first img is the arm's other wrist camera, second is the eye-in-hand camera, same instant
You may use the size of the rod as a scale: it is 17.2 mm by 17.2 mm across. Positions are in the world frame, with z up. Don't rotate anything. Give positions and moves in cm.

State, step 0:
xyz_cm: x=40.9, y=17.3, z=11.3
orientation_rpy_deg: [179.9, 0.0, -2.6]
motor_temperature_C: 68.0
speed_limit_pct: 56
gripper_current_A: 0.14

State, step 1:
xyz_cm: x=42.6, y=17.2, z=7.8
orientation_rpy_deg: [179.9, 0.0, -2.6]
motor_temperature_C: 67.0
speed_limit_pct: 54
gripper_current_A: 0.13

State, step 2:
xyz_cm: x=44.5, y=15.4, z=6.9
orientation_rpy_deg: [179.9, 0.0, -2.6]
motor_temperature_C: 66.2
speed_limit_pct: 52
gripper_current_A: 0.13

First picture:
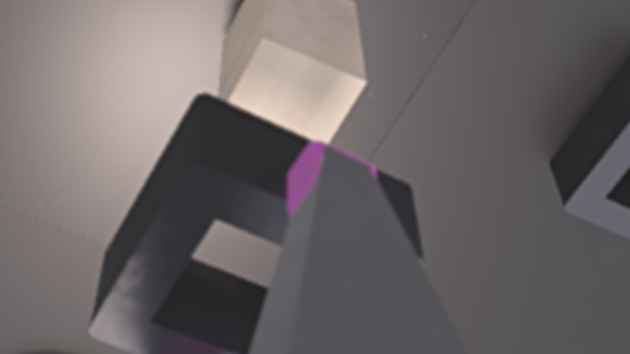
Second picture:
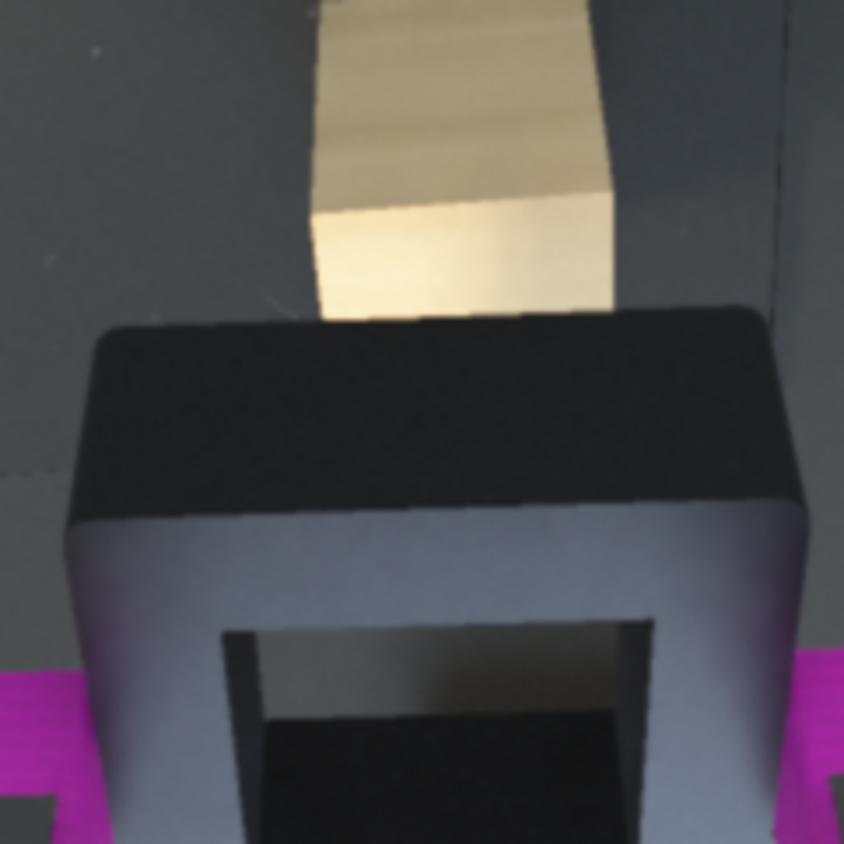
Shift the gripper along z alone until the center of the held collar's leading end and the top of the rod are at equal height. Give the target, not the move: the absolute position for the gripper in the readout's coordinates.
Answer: x=44.5, y=15.4, z=4.1
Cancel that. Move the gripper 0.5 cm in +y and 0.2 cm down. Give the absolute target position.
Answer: x=44.5, y=15.9, z=6.7
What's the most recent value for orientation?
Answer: [179.9, 0.0, -2.6]
